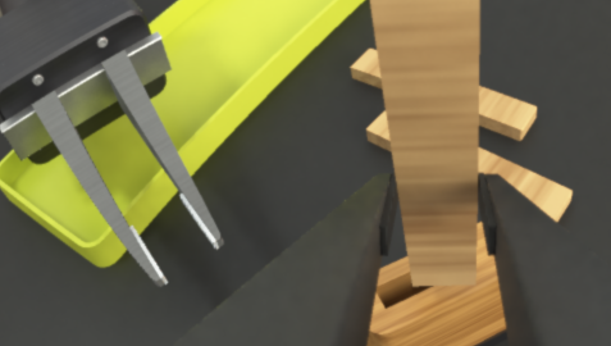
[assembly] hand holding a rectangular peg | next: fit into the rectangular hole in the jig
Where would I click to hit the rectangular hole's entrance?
(407, 285)
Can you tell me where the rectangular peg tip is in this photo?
(444, 275)
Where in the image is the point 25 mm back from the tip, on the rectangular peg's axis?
(441, 227)
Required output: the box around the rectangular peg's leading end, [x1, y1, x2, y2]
[415, 265, 473, 285]
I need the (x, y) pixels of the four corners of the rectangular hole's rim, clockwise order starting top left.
(373, 288), (428, 262), (440, 282), (385, 309)
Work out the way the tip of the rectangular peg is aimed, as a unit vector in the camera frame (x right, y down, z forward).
[0.04, 0.61, 0.79]
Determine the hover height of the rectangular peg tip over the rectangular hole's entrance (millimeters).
9
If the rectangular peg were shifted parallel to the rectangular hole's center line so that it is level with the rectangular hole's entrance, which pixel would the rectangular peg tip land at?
(444, 290)
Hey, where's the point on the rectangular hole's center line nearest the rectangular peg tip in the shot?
(405, 270)
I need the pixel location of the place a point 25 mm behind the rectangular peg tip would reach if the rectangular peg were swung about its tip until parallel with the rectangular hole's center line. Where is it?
(443, 226)
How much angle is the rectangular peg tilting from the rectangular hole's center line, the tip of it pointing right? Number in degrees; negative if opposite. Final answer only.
1
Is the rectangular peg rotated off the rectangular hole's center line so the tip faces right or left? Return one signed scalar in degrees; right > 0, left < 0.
1
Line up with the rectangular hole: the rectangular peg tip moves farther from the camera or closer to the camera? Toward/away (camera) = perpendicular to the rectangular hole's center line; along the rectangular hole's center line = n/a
farther
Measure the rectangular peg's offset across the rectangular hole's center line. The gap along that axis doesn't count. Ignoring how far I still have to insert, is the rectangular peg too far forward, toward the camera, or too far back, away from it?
It's too far forward.
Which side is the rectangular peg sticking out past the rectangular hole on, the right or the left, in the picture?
right
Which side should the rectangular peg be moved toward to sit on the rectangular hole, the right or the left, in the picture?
left
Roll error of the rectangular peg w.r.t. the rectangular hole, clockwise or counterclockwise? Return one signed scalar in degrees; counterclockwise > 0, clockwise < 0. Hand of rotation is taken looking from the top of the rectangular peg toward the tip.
-29
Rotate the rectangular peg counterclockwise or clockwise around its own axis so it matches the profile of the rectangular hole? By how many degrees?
29° counterclockwise
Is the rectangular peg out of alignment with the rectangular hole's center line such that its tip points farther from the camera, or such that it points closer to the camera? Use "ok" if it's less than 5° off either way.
ok
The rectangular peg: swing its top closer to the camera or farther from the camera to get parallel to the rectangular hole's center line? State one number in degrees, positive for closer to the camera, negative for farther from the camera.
-1
